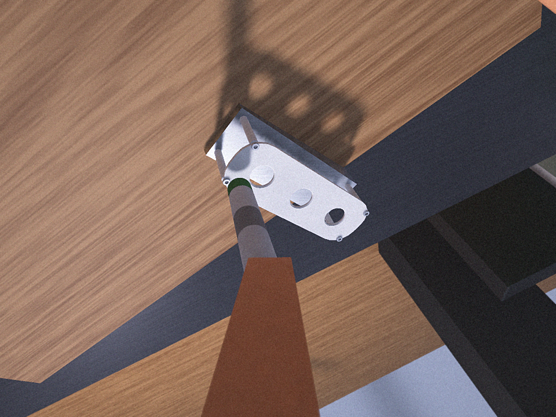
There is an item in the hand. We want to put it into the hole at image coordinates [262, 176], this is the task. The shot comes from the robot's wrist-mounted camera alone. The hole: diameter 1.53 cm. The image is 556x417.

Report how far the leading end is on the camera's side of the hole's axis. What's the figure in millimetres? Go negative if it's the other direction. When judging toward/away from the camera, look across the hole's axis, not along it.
4.9
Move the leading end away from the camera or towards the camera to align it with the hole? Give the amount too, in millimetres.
4.9 mm away
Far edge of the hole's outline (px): x=265, y=186
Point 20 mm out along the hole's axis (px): x=270, y=197
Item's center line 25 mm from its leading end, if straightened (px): x=248, y=216
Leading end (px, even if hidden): x=239, y=188
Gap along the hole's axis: 8.9 mm
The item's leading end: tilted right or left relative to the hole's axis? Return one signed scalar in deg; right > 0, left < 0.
0
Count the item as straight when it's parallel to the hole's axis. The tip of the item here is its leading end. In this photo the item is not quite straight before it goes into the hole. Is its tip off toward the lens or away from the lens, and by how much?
Away from the lens, 15°
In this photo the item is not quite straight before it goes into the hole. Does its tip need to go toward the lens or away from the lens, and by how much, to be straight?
Toward the lens, 15°
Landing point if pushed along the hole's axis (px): x=236, y=179
